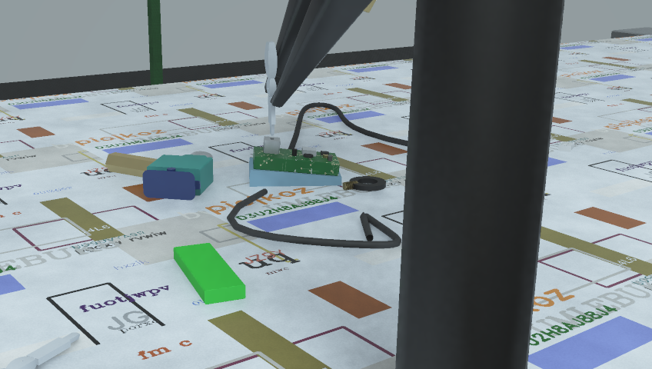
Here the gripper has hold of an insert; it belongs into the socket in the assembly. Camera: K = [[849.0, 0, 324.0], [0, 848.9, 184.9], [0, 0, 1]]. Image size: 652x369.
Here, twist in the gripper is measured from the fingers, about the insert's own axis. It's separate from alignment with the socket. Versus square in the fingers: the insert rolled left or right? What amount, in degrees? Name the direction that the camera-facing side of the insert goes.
Unclear from this view: probably between 56° left and 32° right. A closer look or another angle would help.
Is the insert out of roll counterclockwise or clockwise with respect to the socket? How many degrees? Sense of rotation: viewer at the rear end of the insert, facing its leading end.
Can't tell exactly from this view: somewhere between 5° counterclockwise and 93° counterclockwise. I'd look again from closer, or from another side.
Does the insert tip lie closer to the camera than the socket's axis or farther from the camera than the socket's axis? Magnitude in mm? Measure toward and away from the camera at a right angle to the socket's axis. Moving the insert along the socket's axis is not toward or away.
Can't tell exactly from this view: probably between 44.0 mm closer and 31.0 mm closer. A closer look or another angle would help.
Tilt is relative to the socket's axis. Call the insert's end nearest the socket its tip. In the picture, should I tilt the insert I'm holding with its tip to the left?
Yes
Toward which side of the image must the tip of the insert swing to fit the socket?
Left
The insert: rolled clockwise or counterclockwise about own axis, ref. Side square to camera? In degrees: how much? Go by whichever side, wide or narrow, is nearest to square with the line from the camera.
Hard to tell from this view: somewhere between 42° clockwise and 46° counterclockwise. A closer look or another angle would help.
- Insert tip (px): [272, 135]
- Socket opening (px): [272, 138]
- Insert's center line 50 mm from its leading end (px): [270, 62]
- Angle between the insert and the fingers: 29°
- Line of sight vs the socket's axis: 77°
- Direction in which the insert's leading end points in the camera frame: [0.00, 0.95, 0.32]
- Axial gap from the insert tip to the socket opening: 11.8 mm
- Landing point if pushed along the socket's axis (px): [270, 152]
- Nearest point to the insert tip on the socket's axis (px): [273, 123]
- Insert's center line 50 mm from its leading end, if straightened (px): [279, 62]
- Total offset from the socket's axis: 40.3 mm
